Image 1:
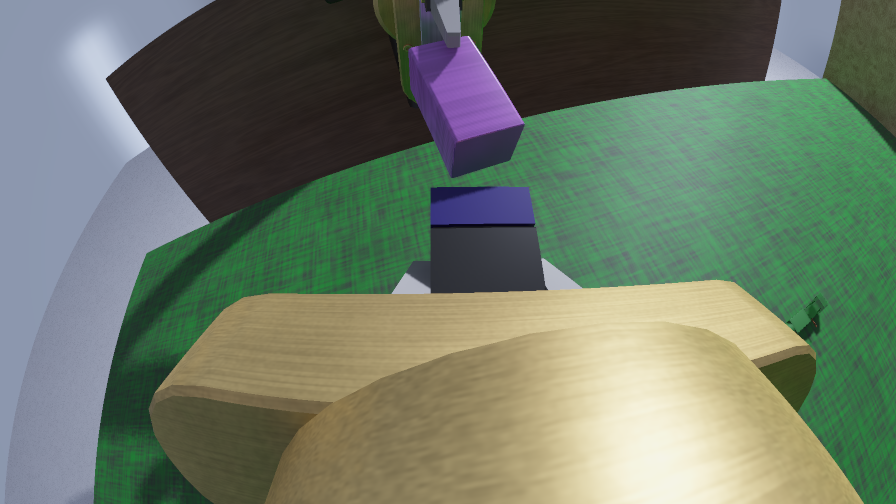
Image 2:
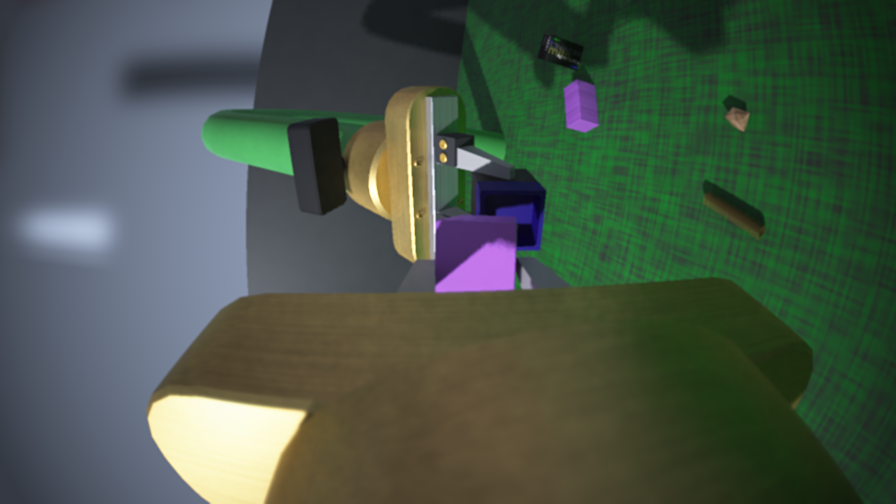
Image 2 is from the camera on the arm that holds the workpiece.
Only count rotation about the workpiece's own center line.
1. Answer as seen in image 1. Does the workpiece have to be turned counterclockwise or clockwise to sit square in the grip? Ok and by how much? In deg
2° clockwise
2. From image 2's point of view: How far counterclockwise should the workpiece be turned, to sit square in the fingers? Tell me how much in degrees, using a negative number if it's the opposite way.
2
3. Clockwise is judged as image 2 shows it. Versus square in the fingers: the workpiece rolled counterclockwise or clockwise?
Clockwise
